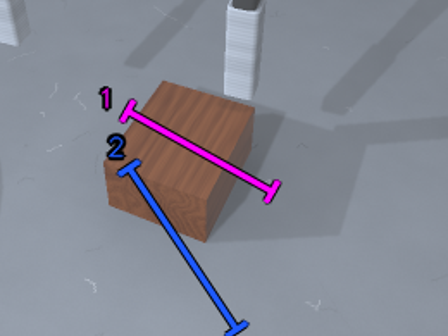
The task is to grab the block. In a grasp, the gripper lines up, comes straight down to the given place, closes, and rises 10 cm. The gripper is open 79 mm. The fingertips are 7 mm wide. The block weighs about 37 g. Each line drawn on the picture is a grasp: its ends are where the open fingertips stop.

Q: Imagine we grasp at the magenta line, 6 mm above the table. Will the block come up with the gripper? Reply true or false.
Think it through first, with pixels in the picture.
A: Open fingertips: (127, 111) and (272, 191)
Way in: clear.
The fingers overlap it by 21 mm from their tips.
Width at the pads: 45 mm
Once gripped, the pads press on it about 10° from head-on.
Weight: about 37 g
Center of mass: (182, 156), 12 mm horizontally from the middle of where it's gripped
The pads can hold that.
Answer: true
